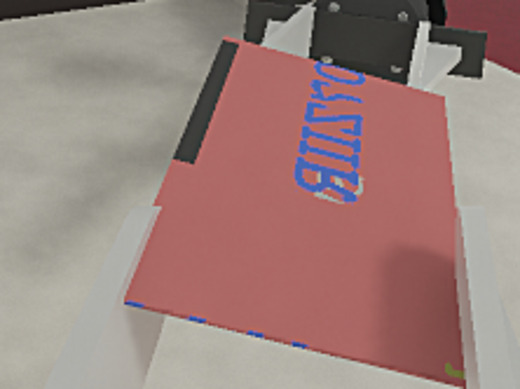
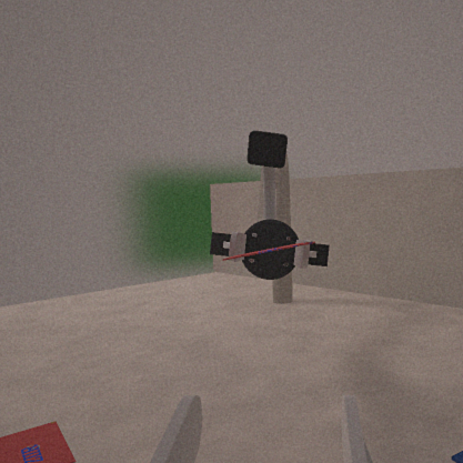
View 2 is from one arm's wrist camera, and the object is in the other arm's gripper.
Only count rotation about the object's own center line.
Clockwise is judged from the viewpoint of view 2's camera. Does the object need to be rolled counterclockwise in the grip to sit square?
No
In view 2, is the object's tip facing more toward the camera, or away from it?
Toward
